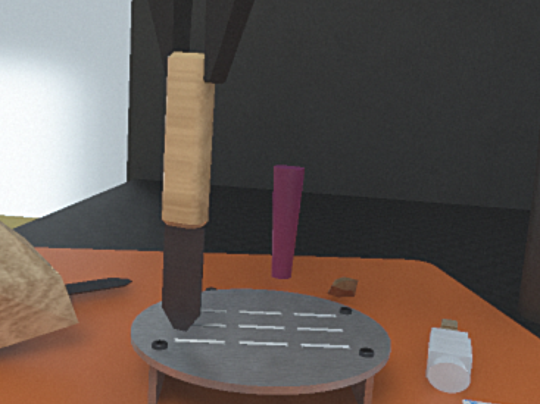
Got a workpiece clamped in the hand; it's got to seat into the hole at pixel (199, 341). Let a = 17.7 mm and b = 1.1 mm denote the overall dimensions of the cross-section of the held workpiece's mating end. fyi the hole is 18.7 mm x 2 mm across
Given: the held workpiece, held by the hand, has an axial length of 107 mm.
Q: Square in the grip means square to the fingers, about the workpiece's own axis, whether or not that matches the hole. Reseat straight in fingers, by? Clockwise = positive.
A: +15°
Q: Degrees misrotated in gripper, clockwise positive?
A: -15°
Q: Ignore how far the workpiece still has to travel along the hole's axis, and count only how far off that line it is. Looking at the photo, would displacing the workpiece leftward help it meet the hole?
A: No
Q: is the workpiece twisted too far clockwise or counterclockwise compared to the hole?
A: clockwise
